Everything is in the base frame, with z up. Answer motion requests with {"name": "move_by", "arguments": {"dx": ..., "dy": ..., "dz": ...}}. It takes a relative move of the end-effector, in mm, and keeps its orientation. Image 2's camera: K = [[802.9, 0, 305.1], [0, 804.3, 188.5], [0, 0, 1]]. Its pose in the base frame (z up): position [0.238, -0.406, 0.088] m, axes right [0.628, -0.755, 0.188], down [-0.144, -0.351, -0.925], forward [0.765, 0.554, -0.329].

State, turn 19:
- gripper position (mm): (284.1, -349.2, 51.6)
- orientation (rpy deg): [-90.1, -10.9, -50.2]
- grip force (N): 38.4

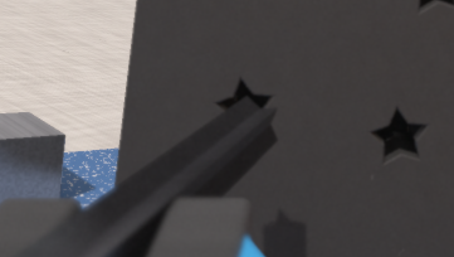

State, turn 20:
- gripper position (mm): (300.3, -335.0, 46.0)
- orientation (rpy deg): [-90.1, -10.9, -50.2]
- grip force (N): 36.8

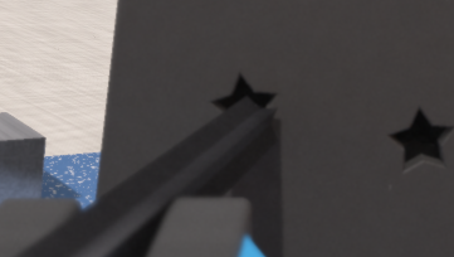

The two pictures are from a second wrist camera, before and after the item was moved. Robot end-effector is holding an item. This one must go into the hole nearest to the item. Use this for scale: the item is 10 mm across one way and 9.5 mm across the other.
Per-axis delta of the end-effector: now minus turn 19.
(16.2, 14.2, -5.6)
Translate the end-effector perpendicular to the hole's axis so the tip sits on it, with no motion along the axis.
{"name": "move_by", "arguments": {"dx": -1.5, "dy": 1.8, "dz": 1.9}}
